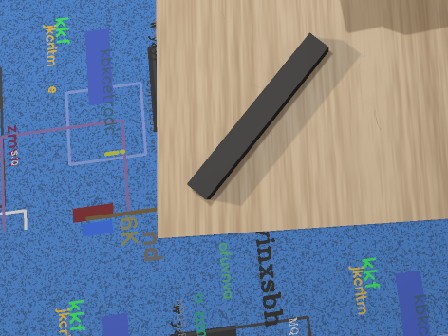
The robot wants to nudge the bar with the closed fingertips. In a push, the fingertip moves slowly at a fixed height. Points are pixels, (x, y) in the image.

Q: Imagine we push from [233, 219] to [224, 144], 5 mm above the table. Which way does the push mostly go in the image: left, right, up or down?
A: up

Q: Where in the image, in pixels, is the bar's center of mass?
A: [260, 115]

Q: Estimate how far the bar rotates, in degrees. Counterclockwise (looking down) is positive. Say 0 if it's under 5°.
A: -22
